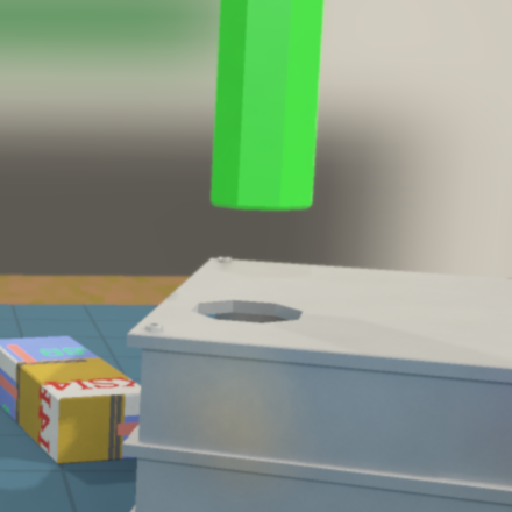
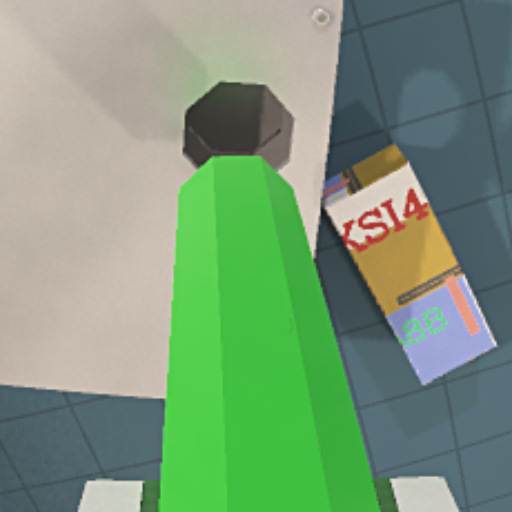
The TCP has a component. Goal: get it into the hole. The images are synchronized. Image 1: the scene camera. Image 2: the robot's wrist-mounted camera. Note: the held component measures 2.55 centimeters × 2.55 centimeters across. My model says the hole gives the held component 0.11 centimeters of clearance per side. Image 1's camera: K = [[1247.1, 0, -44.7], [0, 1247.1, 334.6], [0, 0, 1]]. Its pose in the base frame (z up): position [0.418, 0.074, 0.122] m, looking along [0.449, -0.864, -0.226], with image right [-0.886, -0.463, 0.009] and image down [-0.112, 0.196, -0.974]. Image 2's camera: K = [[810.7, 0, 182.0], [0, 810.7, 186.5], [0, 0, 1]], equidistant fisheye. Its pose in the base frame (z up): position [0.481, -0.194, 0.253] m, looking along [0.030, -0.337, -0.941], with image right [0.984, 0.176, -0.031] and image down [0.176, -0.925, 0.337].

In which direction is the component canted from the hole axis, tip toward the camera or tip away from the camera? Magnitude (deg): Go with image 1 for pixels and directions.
Toward, 2 degrees
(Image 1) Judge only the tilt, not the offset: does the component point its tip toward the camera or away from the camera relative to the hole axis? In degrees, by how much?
Toward, 2 degrees
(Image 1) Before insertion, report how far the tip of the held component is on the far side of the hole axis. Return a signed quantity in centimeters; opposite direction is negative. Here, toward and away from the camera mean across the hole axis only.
+0.9
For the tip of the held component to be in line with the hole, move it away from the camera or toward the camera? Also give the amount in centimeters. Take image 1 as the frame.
Toward, 0.9 cm
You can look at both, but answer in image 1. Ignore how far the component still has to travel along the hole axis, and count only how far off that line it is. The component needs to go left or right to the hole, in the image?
Left
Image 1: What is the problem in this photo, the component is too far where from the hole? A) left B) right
B
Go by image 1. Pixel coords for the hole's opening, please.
(246, 311)
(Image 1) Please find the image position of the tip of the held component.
(261, 205)
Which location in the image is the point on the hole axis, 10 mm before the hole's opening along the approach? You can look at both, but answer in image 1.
(249, 273)
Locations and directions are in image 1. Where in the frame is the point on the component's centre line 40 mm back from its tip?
(269, 51)
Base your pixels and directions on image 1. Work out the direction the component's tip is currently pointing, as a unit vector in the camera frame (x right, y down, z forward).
[-0.01, 0.98, 0.19]
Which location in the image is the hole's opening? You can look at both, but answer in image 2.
(238, 136)
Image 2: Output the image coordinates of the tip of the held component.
(235, 207)
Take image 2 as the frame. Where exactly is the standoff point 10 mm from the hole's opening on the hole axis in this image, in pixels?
(239, 147)
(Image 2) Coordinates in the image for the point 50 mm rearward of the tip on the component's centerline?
(247, 322)
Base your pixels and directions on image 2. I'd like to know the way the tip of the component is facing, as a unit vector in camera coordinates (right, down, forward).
[0.02, -0.37, 0.93]
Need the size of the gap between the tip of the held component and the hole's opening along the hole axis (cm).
2.7 cm
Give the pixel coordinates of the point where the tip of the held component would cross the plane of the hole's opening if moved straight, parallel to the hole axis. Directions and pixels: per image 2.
(232, 170)
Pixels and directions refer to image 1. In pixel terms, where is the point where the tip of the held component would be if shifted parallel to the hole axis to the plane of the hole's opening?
(254, 304)
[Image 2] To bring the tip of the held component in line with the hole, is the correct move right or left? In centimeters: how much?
Right, 0.2 cm
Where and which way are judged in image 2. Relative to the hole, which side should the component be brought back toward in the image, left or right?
Right
